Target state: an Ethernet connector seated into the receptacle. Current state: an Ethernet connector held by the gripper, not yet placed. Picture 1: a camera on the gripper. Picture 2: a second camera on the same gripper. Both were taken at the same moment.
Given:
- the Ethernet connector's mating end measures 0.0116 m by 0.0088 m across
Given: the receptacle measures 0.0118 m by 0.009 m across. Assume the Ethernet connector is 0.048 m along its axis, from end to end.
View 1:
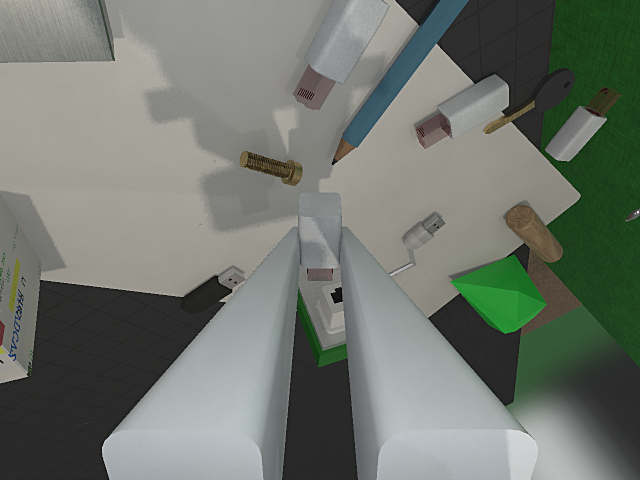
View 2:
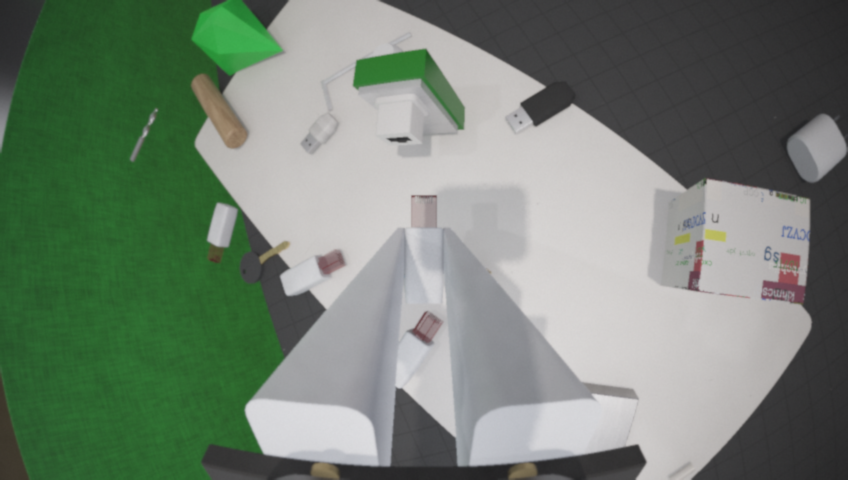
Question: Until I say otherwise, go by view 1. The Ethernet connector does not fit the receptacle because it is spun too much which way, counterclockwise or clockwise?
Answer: clockwise
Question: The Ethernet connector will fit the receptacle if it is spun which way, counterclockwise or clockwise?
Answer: counterclockwise
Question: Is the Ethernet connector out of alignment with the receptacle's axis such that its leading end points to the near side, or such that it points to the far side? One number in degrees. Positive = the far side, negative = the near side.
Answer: 2
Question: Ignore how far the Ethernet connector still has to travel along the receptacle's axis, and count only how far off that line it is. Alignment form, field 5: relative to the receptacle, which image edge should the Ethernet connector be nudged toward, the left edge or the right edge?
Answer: Right edge
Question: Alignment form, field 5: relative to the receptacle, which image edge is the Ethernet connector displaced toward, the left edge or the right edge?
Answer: Left edge
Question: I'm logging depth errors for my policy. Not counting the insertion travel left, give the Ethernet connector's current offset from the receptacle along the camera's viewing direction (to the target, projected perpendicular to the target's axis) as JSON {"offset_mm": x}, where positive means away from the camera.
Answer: {"offset_mm": -10.0}
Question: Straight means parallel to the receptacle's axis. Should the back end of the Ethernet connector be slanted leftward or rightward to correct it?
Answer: It should be slanted rightward.
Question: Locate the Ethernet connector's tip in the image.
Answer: (319, 275)
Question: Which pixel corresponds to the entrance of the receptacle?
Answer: (342, 295)
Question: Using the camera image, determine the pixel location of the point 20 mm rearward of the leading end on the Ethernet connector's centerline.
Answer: (319, 249)
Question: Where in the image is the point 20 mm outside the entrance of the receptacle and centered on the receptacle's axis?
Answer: (346, 274)
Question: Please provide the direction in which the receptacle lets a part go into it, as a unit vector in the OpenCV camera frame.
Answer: [-0.06, 0.65, 0.75]
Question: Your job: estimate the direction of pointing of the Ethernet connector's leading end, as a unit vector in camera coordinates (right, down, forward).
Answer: [0.00, 0.63, 0.77]
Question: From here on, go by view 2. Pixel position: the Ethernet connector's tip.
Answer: (424, 196)
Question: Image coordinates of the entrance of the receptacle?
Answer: (399, 139)
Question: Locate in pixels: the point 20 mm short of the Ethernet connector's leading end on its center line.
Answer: (424, 240)
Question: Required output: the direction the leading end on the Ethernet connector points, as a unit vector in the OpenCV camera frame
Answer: [0.00, -1.00, 0.08]
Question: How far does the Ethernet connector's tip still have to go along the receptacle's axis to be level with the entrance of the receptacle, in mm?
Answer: 29.2 mm
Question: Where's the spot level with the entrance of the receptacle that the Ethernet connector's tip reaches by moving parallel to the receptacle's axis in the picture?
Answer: (427, 135)
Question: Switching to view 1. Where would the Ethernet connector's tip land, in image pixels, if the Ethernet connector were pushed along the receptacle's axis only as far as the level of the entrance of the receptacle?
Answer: (316, 307)
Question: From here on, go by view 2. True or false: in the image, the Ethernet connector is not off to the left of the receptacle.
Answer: True
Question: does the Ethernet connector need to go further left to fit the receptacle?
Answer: yes
